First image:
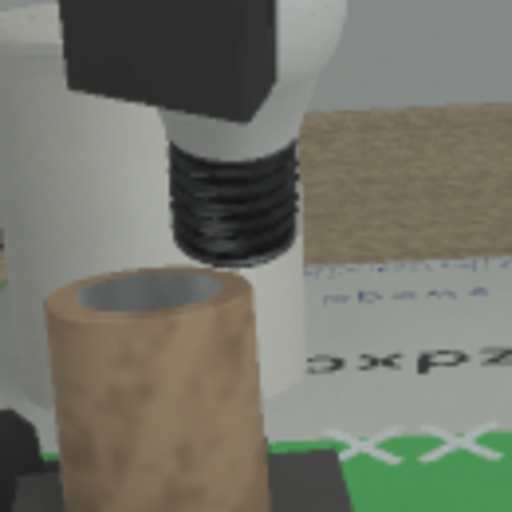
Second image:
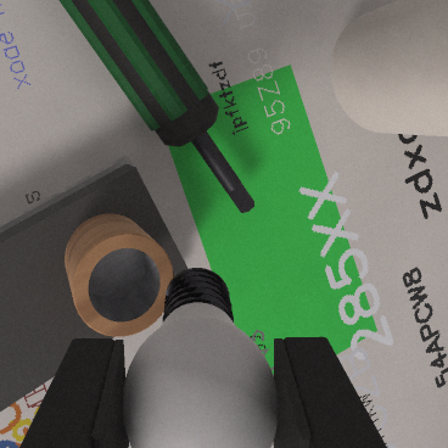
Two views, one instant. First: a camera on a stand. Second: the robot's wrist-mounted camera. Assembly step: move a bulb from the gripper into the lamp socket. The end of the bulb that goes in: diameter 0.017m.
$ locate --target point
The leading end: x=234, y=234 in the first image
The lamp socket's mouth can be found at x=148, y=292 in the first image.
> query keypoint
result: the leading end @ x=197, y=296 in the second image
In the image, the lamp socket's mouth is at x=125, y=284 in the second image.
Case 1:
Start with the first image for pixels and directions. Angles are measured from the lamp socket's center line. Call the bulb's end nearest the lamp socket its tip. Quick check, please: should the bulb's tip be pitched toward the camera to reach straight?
Yes
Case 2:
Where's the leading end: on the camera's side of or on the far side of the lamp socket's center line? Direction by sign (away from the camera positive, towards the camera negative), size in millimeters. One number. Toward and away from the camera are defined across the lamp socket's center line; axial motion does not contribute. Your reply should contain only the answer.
14.7
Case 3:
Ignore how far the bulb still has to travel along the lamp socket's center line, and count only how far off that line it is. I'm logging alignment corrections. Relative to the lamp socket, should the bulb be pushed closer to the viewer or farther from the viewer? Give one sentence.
It should be pushed closer to the viewer.
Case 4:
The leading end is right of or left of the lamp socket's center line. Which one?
Right
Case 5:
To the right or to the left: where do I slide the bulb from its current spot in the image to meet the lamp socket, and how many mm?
To the left, 11.6 mm
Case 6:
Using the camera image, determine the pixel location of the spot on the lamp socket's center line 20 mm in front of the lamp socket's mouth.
x=134, y=134
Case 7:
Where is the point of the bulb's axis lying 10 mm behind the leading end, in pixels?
x=233, y=170
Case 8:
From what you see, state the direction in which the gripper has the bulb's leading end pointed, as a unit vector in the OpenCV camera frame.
[-0.02, 0.79, 0.62]
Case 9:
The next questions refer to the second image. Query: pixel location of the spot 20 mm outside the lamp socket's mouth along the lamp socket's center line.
x=142, y=313
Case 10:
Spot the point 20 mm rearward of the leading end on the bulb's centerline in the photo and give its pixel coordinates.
x=198, y=345
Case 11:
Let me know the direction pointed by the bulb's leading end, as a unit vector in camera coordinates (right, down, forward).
[0.03, -0.17, 0.98]
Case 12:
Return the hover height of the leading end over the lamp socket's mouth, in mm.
3.0
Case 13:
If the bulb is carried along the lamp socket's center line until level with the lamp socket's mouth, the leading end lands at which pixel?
x=193, y=292
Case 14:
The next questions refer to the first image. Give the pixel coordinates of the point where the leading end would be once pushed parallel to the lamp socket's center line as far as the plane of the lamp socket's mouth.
x=236, y=256
